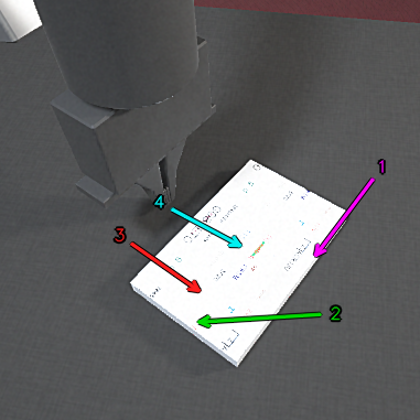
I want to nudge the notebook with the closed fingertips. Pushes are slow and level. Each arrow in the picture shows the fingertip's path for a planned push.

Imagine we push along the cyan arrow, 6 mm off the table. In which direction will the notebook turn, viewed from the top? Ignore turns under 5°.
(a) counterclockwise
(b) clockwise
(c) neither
c
